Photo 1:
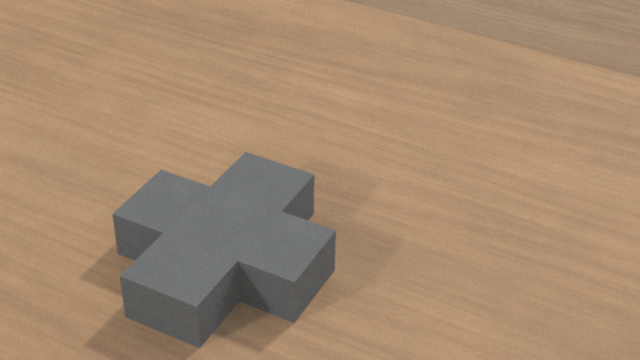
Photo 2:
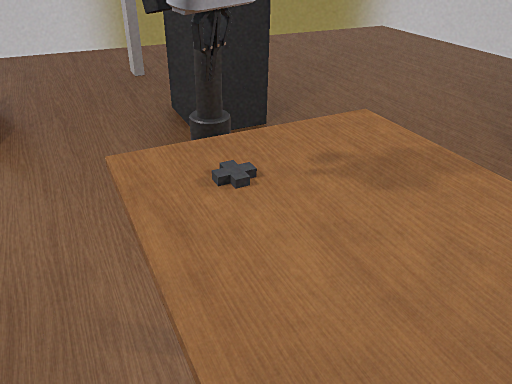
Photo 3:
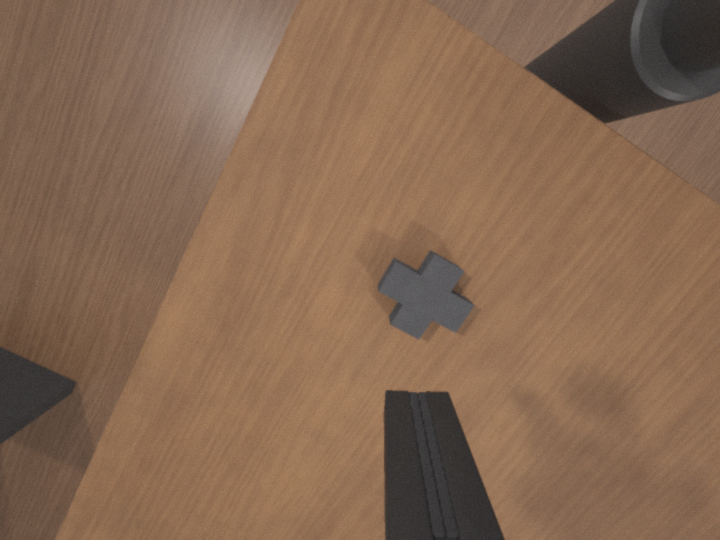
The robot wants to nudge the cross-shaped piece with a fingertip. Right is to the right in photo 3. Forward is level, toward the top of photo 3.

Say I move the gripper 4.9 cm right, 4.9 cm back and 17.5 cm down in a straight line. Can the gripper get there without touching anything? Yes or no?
No
